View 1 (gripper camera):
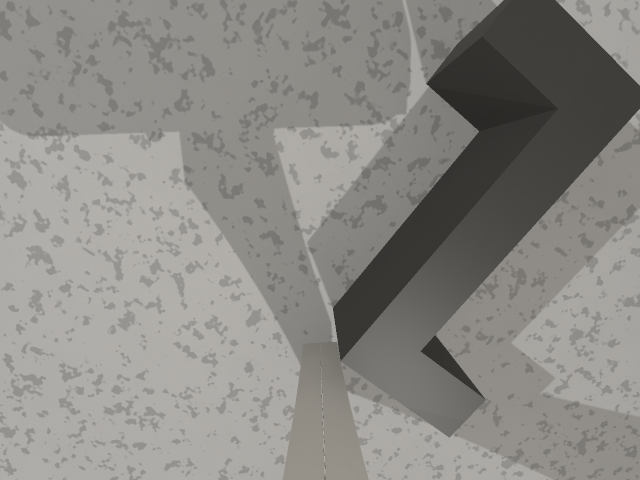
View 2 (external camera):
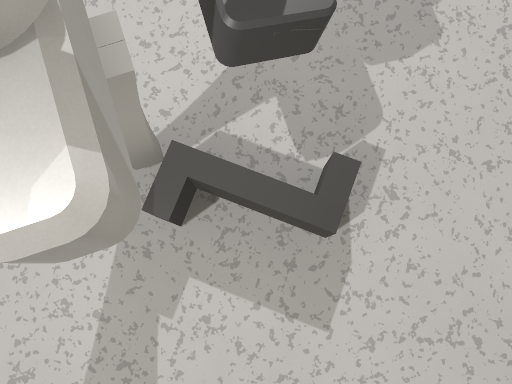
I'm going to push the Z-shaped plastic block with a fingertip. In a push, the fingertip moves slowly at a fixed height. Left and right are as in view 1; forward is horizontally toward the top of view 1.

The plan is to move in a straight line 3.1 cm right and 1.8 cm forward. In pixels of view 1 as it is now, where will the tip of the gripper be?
(405, 315)

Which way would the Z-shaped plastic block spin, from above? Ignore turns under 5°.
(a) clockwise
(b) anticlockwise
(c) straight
b

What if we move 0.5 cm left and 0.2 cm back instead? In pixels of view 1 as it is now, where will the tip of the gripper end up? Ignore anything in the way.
(306, 365)
